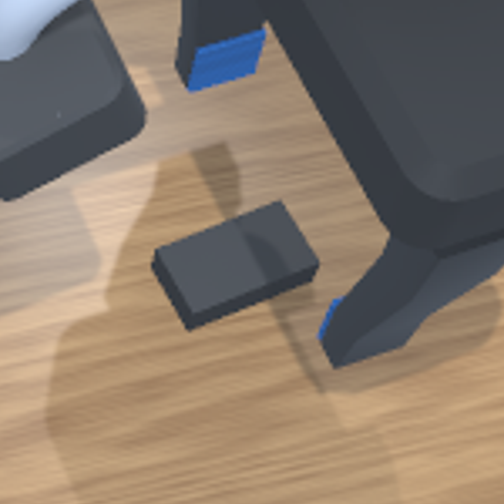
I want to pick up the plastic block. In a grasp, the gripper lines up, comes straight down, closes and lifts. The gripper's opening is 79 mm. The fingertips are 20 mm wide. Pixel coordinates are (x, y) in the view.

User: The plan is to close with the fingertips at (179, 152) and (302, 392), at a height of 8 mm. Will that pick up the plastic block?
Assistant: Yes.
